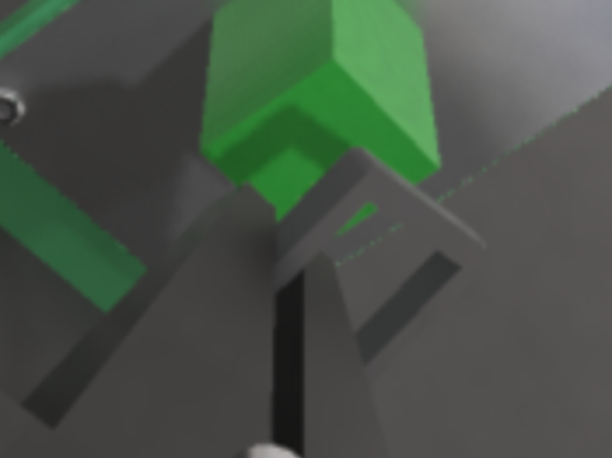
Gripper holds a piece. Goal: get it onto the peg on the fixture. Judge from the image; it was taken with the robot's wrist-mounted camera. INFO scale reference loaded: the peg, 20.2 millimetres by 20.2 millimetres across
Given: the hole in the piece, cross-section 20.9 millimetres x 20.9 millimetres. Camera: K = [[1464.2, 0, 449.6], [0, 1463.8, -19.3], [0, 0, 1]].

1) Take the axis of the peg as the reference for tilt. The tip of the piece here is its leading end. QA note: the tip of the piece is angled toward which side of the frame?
Left
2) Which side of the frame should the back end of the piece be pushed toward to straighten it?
Left
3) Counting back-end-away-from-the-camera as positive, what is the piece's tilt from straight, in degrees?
8 degrees
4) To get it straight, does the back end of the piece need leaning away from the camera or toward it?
Toward the camera
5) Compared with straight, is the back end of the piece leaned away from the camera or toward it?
Away from the camera
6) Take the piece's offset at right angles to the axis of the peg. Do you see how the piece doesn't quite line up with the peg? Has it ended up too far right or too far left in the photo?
It's ended up too far right.
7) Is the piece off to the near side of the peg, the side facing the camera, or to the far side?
far
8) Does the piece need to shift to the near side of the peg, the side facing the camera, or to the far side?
near
